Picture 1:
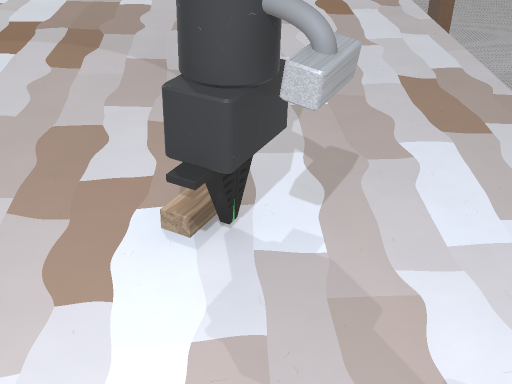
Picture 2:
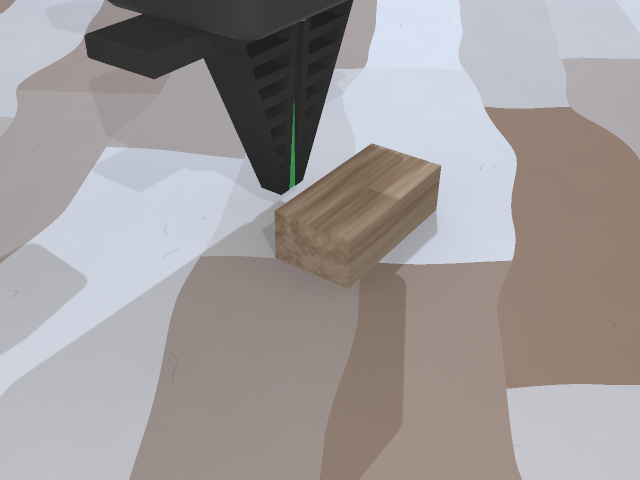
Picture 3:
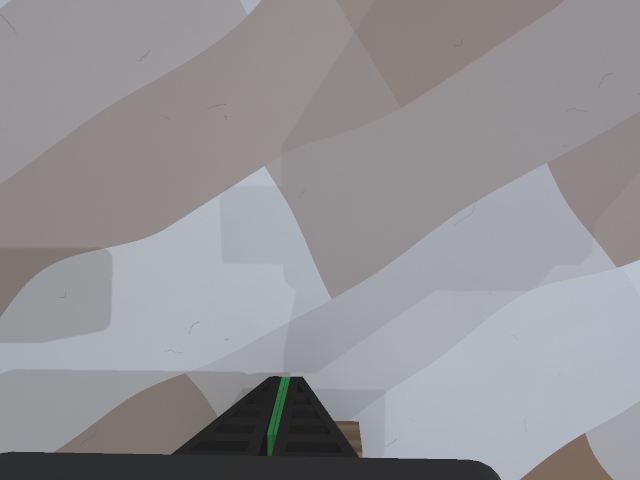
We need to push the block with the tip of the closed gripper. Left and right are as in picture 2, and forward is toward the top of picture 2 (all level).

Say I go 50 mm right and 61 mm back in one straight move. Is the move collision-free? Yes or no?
No
